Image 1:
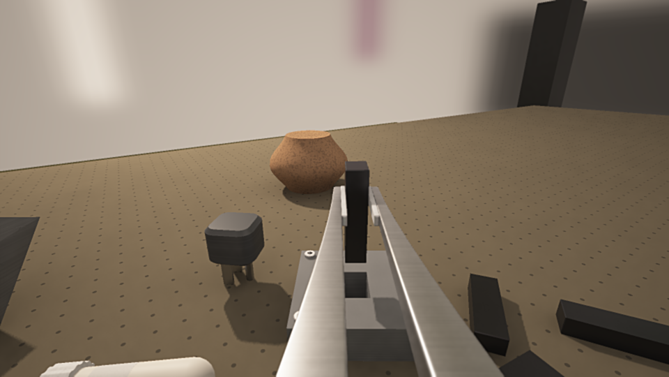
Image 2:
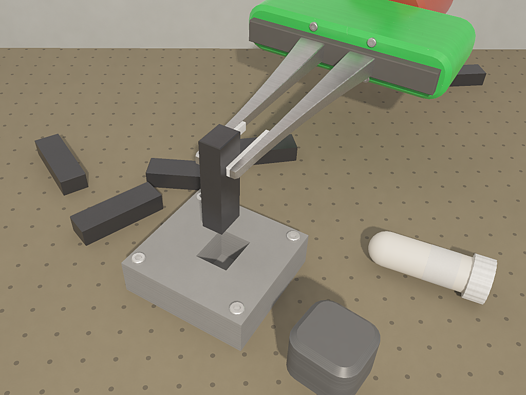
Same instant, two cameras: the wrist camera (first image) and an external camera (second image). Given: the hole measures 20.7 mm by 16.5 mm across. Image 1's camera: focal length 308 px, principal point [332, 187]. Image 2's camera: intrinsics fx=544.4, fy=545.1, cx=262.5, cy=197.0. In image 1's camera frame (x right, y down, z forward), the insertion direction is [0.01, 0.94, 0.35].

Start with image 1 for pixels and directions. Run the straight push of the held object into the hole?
Yes. It's lined up and straight, so slide it straight in.
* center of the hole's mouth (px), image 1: [352, 284]
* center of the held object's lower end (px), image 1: [354, 255]
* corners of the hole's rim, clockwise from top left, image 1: [336, 271], [366, 272], [370, 298], [336, 297]
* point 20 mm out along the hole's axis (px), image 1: [353, 250]
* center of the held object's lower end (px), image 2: [221, 221]
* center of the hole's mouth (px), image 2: [223, 249]
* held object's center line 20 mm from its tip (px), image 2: [220, 187]
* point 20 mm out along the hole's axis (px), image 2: [223, 217]
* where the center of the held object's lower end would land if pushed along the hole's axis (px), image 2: [221, 248]
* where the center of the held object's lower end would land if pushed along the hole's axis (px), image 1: [354, 284]
